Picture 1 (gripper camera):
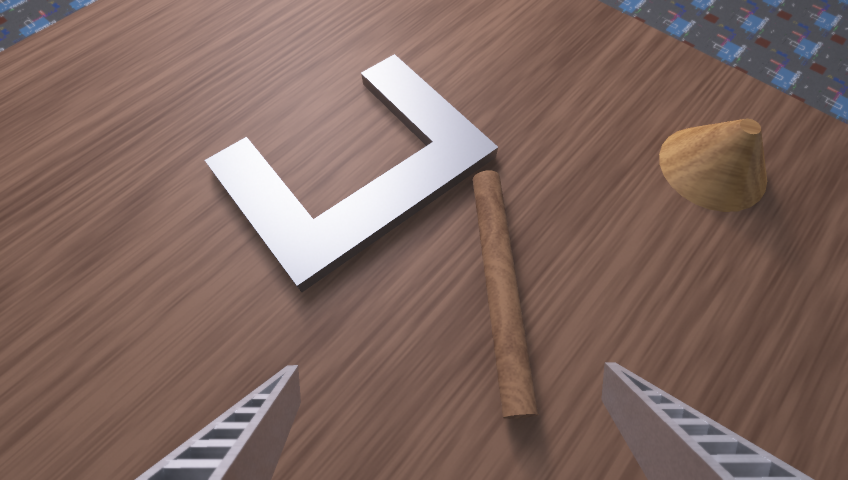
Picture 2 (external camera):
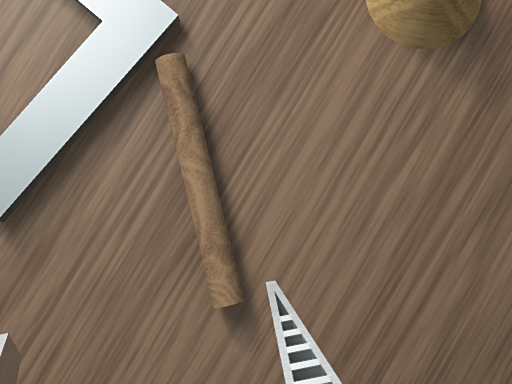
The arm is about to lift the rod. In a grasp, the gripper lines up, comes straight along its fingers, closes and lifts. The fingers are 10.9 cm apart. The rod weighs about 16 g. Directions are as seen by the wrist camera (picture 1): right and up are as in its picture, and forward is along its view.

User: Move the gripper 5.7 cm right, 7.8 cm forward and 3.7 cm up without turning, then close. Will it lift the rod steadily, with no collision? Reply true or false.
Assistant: true
